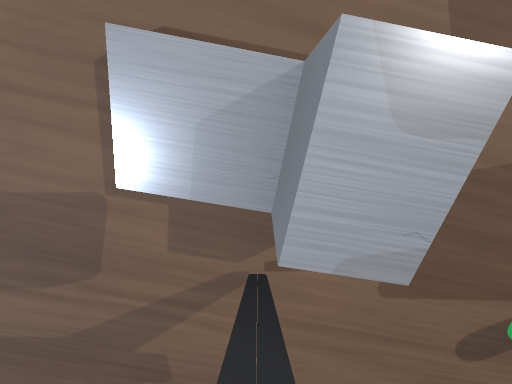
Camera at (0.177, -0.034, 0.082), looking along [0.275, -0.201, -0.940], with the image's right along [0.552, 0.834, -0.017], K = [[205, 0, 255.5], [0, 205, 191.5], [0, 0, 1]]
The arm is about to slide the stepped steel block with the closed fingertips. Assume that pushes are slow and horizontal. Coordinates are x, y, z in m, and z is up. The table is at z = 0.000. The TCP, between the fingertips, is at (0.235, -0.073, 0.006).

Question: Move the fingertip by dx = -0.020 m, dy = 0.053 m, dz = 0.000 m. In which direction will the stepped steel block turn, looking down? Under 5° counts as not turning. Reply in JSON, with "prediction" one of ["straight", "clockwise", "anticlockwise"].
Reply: {"prediction": "anticlockwise"}
